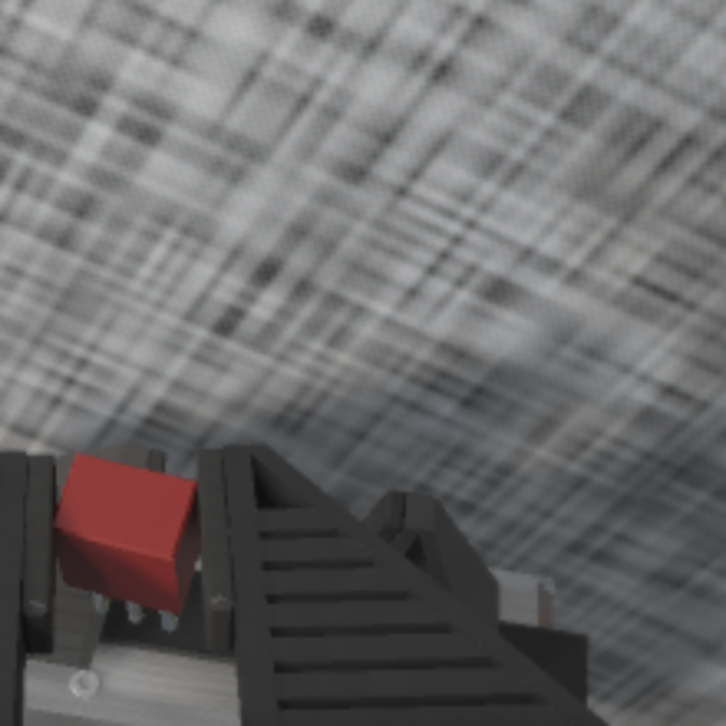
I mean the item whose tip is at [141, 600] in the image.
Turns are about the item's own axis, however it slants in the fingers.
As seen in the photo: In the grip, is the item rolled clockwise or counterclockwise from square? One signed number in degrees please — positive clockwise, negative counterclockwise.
18
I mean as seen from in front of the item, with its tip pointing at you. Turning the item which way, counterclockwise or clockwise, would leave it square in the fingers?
Clockwise
